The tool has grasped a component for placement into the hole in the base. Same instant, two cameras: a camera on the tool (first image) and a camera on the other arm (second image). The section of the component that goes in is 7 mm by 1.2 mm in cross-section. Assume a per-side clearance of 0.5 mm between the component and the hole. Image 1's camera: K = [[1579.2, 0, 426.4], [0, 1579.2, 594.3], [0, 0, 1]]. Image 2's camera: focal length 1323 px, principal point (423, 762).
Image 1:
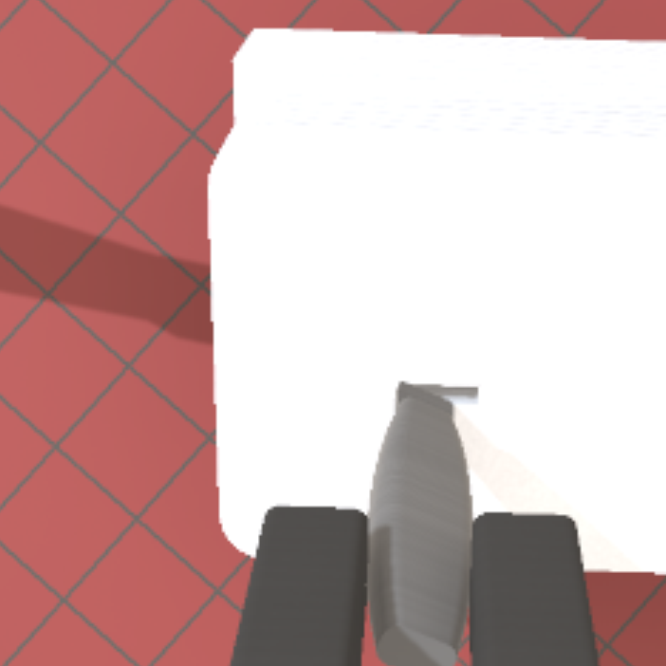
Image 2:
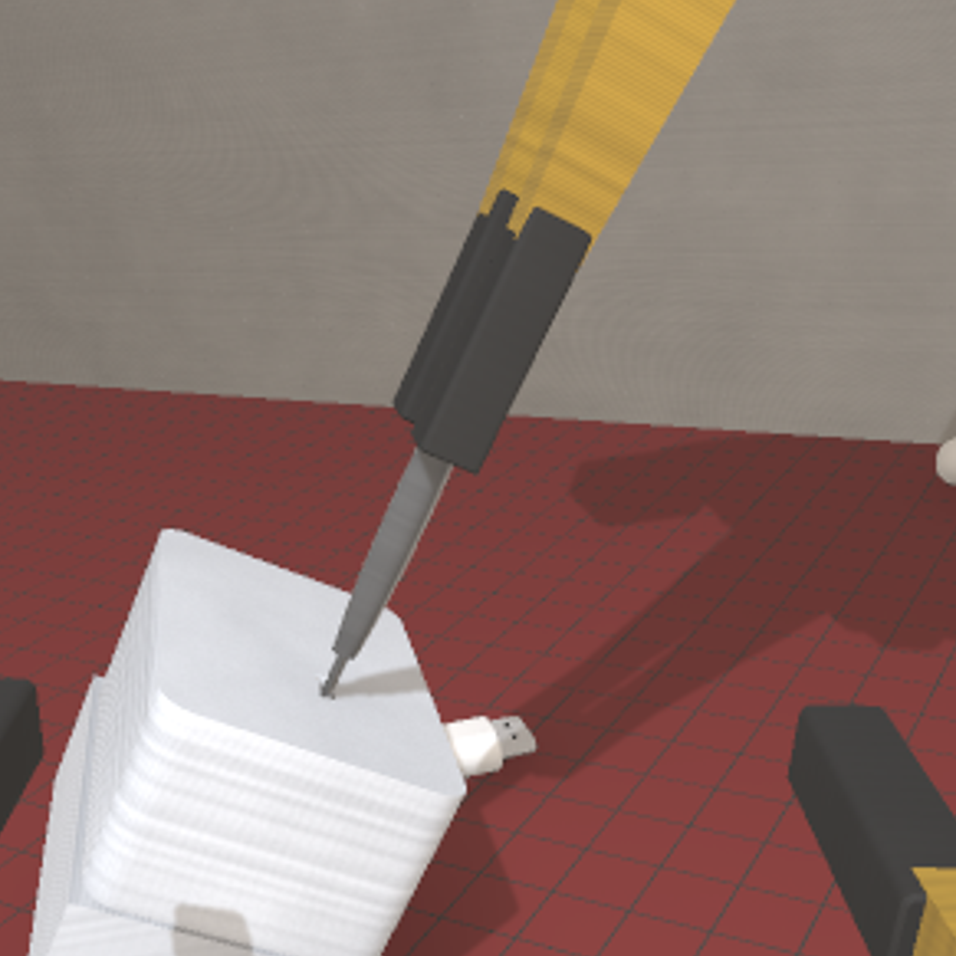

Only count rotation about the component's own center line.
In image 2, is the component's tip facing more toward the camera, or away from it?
away
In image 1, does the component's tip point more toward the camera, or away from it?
away
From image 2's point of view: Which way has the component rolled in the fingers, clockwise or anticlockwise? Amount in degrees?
clockwise, 22°
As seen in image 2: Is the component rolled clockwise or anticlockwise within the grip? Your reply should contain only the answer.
clockwise
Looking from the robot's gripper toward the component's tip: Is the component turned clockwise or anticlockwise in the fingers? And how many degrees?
clockwise, 22°
